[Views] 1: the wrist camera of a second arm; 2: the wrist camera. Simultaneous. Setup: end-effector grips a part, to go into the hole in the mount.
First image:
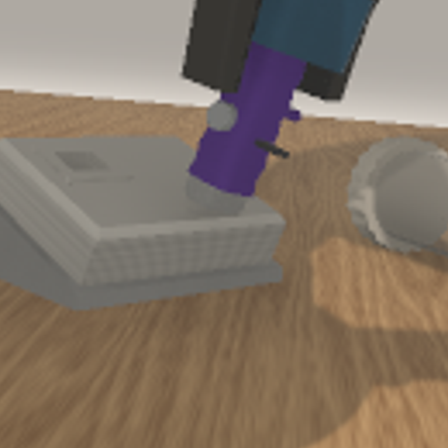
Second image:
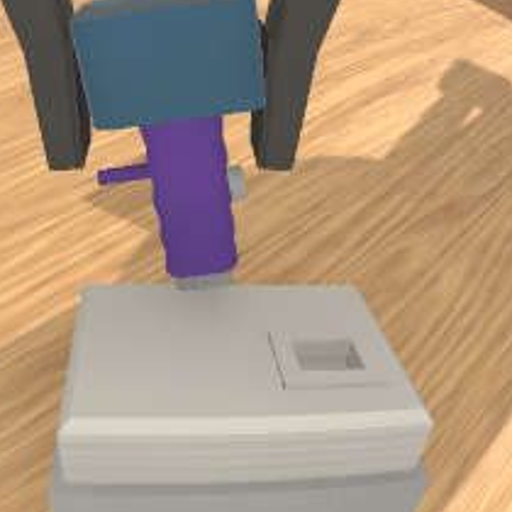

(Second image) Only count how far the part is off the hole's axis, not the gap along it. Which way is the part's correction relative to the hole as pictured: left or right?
Right
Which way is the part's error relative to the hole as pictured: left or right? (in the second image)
Left
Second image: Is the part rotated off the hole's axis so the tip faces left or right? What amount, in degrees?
8 degrees right
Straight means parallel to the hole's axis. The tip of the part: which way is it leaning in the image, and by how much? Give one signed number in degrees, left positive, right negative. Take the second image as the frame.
-8°
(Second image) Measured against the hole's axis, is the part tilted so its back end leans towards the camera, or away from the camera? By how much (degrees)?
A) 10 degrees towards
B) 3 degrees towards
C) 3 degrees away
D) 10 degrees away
A
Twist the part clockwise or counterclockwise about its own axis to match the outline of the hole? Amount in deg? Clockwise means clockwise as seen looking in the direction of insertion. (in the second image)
2 degrees counterclockwise
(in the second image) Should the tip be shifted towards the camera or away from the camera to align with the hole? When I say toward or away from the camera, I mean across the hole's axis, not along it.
Towards
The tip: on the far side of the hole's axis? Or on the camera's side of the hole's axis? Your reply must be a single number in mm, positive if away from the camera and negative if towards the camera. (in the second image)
19.5
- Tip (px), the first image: [210, 205]
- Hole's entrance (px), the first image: [82, 161]
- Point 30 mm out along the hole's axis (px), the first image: [120, 49]
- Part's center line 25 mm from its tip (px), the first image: [250, 109]
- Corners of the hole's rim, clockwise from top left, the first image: [52, 152], [91, 151], [112, 169], [73, 171]
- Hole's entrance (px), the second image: [327, 354]
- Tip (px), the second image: [204, 277]
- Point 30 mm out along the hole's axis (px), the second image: [358, 200]
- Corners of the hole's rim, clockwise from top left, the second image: [289, 340], [351, 339], [366, 369], [300, 371]
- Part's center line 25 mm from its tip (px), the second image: [189, 172]
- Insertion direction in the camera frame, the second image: [-0.03, 0.86, 0.51]
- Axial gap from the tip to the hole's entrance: 1.5 mm
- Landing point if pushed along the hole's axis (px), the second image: [203, 283]
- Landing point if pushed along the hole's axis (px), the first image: [208, 211]
